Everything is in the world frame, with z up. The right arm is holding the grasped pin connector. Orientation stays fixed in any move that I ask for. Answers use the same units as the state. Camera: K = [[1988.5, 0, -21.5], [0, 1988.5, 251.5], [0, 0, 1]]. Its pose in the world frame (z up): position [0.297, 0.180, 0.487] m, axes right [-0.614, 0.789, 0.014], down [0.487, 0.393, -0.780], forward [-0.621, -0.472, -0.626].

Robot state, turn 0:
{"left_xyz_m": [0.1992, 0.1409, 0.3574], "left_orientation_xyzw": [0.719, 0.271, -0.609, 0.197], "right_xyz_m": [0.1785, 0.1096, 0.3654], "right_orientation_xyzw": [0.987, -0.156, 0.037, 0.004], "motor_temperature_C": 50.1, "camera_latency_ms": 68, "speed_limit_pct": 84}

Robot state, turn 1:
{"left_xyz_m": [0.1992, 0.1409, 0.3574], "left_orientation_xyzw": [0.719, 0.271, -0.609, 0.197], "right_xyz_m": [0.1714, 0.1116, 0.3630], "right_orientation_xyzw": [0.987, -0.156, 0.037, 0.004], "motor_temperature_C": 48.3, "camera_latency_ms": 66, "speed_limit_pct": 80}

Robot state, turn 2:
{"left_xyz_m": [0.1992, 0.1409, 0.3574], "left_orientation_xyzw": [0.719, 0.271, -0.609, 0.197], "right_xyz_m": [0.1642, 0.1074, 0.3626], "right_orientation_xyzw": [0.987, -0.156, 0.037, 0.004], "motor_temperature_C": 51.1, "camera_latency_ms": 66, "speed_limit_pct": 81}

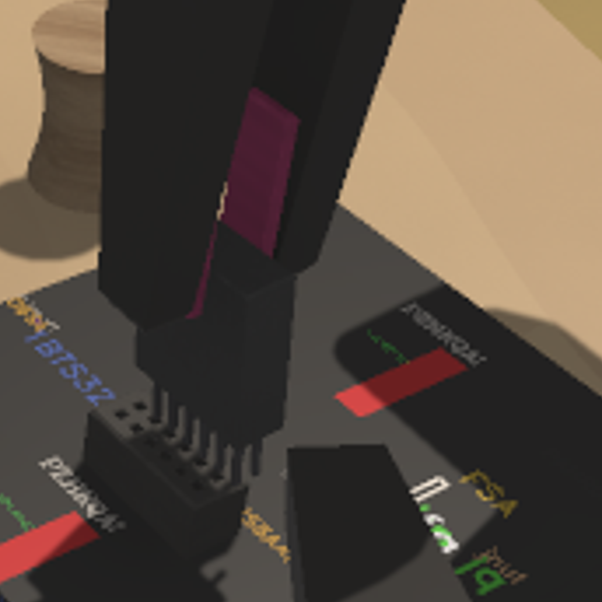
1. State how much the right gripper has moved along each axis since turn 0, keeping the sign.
[-0.0143, -0.0022, -0.0028]
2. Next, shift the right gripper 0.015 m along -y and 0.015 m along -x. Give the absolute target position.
[0.1492, 0.0924, 0.3626]
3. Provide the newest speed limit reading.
81%
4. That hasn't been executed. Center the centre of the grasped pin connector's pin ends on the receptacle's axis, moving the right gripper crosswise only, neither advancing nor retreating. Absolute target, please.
[0.1648, 0.1035, 0.3627]
